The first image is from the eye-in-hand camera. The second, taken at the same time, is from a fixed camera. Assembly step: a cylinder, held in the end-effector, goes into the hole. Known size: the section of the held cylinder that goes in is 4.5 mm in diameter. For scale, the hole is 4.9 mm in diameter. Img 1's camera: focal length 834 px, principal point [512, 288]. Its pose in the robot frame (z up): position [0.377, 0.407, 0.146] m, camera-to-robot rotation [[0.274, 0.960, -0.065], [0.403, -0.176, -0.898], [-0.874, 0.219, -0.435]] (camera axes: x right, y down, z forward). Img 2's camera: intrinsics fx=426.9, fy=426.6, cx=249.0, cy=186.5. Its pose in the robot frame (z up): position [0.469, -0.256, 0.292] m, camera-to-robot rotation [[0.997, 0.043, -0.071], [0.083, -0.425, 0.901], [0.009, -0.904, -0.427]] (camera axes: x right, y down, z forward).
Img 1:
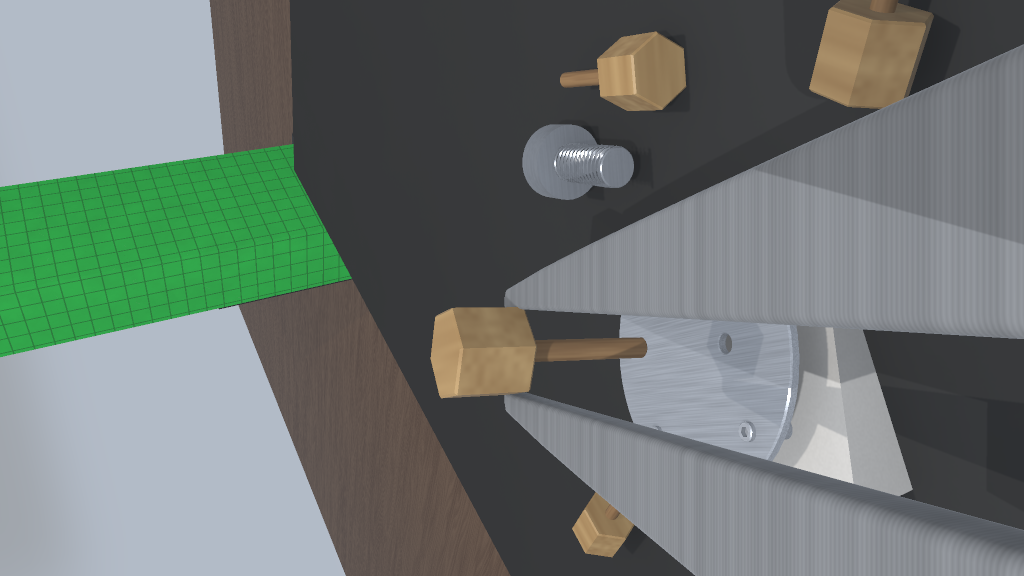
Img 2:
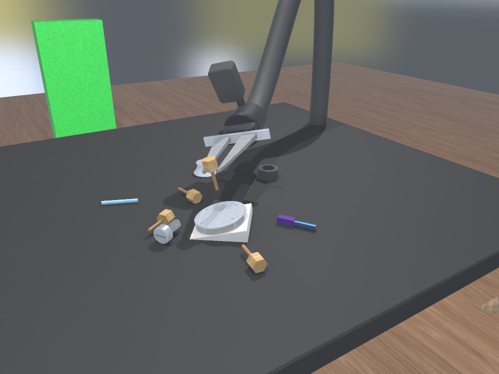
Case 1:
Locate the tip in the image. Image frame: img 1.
[642, 347]

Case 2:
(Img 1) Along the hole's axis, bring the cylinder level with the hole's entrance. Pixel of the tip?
[739, 344]

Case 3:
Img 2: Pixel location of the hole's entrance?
[221, 208]

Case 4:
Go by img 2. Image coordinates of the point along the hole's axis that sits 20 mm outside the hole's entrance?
[217, 195]

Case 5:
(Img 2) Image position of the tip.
[217, 189]

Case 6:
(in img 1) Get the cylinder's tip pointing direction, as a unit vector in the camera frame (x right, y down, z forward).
[0.92, 0.00, 0.39]

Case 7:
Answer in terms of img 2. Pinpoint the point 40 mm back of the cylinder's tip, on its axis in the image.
[209, 162]

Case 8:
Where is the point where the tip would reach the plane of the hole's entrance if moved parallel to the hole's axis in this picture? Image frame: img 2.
[222, 207]

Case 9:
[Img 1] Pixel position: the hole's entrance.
[724, 343]

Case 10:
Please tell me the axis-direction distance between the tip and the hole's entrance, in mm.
26.5 mm

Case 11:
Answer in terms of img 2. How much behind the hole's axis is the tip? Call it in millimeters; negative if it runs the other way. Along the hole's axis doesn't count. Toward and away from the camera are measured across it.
+4.8

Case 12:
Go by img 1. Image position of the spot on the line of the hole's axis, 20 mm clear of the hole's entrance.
[653, 345]
